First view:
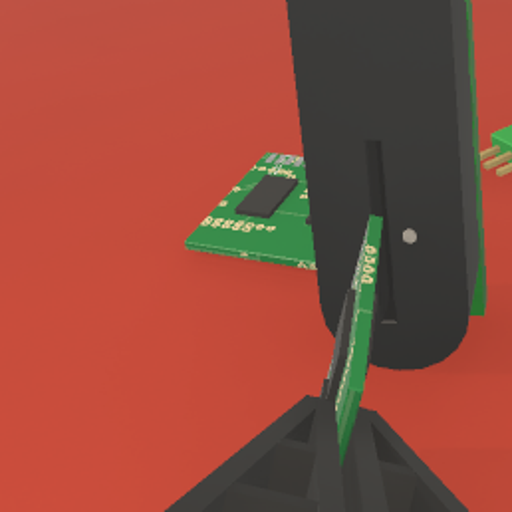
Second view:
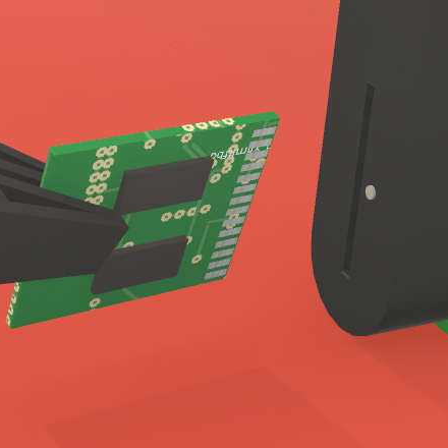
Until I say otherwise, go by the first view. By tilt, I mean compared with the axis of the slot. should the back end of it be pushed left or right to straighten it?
left
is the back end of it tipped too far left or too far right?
right
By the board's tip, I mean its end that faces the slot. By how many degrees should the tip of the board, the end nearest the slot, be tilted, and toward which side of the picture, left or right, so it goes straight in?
6° to the right
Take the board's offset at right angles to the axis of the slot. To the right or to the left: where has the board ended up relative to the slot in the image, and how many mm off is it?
To the left, 0.8 mm
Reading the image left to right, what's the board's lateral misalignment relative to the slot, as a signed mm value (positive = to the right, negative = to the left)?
-0.8 mm
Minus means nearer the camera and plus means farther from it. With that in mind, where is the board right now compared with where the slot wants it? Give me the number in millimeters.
+1.2 mm
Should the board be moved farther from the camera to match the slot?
No
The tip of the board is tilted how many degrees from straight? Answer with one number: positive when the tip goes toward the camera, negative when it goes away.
-2°
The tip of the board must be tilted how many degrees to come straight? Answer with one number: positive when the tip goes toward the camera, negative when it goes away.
+2°
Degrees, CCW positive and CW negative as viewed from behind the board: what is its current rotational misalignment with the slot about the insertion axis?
-17°
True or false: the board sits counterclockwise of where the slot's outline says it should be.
False.
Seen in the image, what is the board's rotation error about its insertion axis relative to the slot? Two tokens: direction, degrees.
clockwise 17
